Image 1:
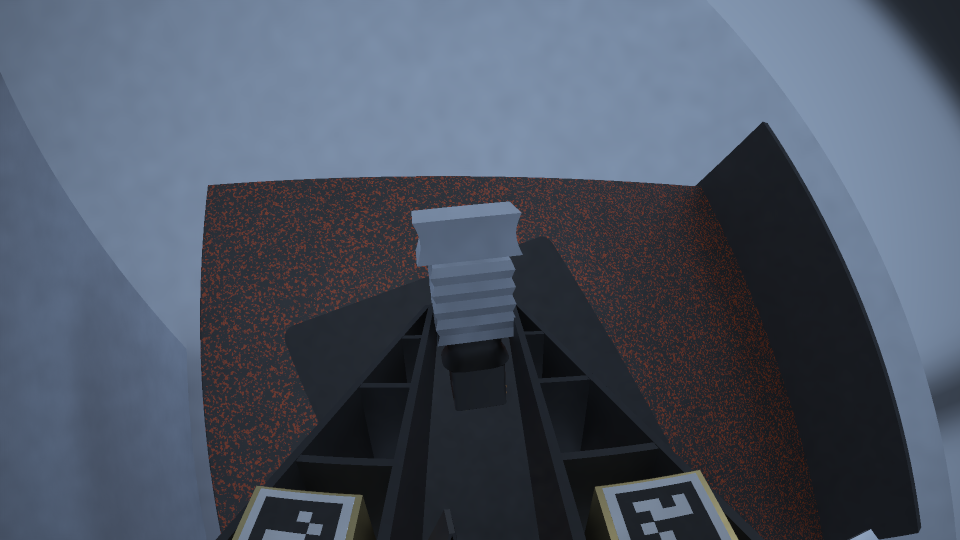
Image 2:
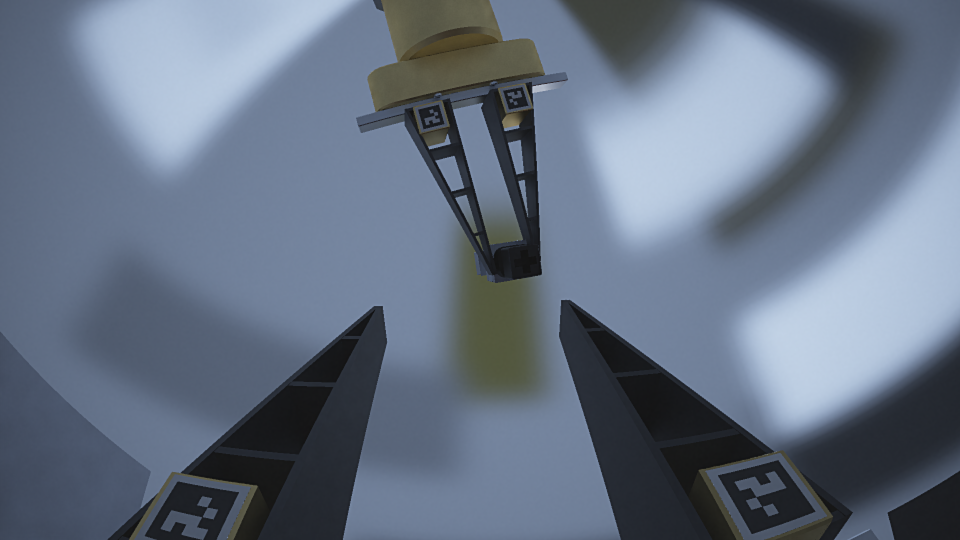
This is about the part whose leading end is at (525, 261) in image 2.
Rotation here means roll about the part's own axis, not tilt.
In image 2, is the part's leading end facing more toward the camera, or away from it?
toward
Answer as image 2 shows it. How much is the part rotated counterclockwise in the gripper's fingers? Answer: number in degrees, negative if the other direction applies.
-7
